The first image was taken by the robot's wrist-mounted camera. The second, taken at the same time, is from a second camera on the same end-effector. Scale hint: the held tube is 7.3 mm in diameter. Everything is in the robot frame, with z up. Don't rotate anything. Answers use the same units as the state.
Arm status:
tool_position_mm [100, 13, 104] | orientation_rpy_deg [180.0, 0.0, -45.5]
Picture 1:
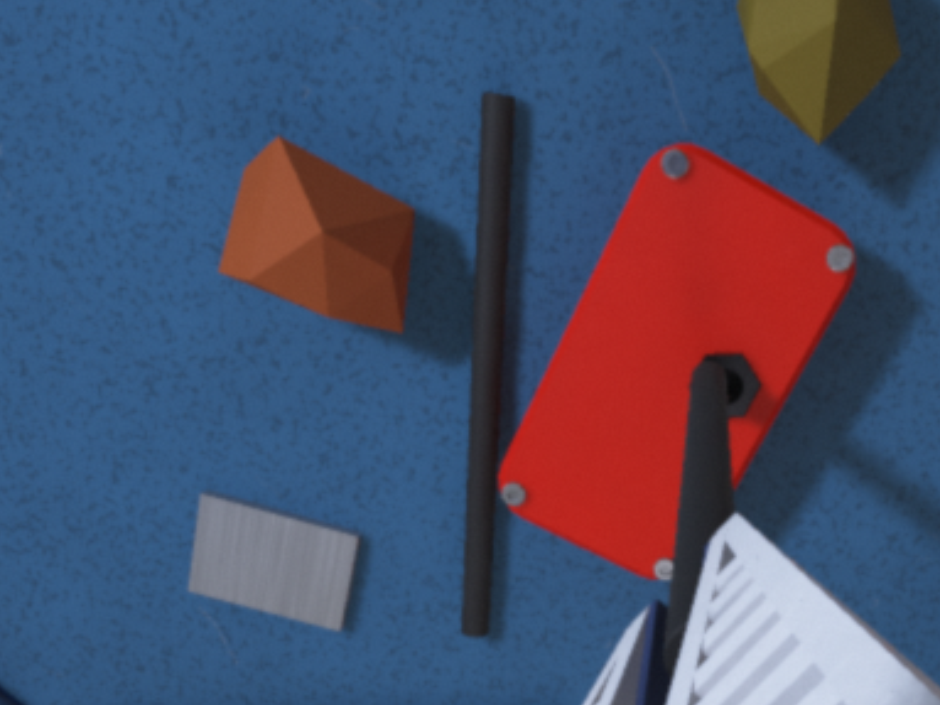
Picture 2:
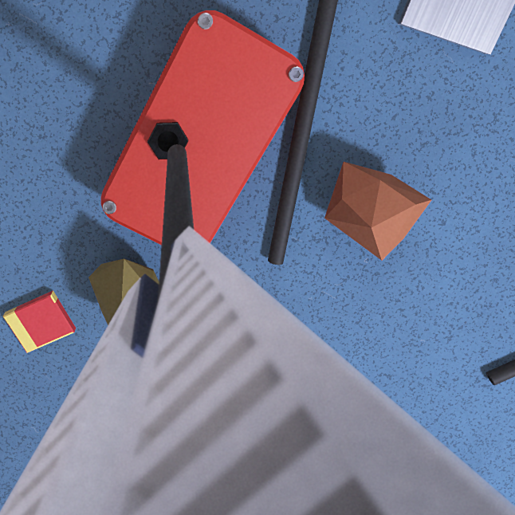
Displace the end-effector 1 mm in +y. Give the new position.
[100, 14, 104]
